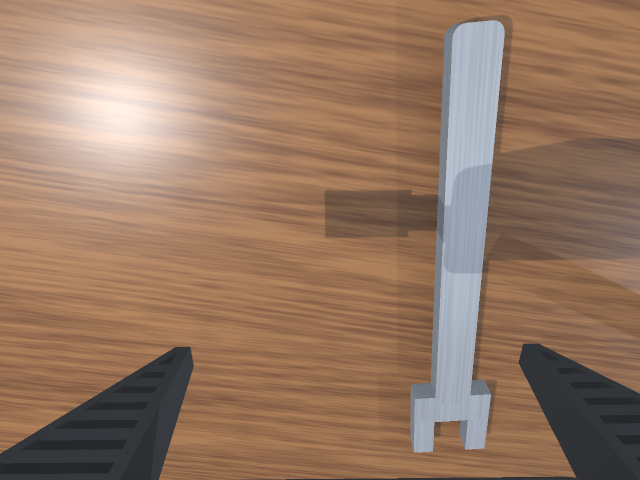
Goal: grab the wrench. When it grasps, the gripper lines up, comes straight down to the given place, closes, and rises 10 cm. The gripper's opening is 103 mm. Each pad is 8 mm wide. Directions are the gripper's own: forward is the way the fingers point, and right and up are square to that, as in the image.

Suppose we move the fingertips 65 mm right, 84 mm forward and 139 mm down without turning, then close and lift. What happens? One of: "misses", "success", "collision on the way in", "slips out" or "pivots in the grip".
pivots in the grip
